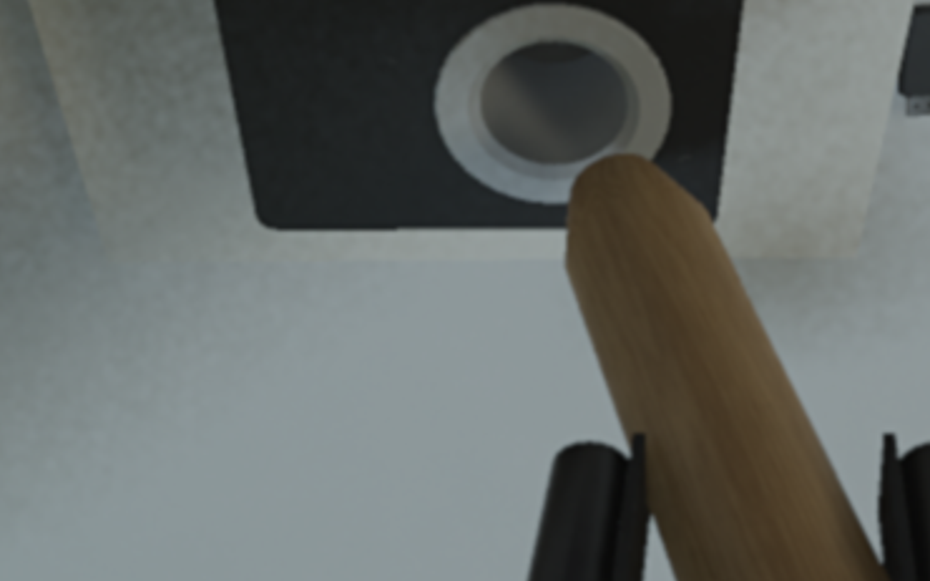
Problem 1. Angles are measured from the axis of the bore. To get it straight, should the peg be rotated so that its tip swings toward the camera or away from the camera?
Away from the camera
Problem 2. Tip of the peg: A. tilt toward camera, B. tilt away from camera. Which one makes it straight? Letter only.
B
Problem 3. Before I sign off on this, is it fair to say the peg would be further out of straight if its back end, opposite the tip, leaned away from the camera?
Yes
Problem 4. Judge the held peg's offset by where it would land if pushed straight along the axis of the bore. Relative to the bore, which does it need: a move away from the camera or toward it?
toward
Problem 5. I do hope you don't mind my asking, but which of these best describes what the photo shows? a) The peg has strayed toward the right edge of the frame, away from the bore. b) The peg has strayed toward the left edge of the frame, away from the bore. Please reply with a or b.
a
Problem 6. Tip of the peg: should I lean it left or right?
Right.
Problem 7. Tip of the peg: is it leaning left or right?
Left.
